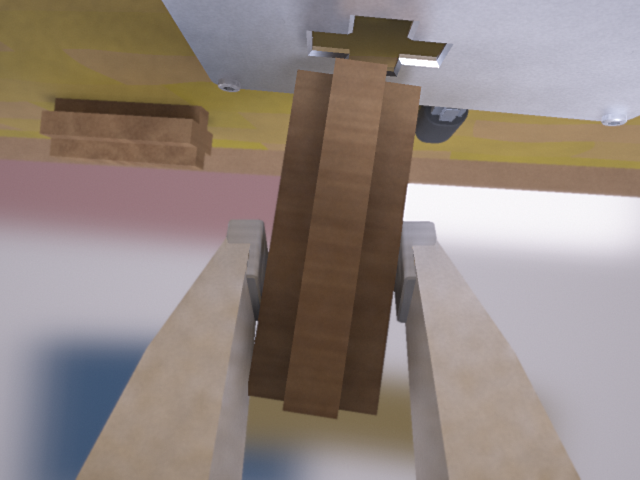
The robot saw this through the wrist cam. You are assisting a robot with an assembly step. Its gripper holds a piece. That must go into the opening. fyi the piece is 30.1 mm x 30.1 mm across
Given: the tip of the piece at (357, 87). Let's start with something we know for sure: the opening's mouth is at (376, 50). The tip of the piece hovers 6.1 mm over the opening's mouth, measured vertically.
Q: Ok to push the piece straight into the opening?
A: Not yet. Swing the piece's tail end 3° to the right and 4° away from the viewer, pivoting on its tip. Move the piece 3.7 mm to the right and 9.0 mm toward the viewer. Then slide it straight in.
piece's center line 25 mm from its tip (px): (343, 184)
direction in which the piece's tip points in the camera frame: [0.15, -0.99, 0.09]
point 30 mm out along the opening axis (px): (365, 176)
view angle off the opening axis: 68°
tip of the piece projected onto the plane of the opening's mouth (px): (360, 63)
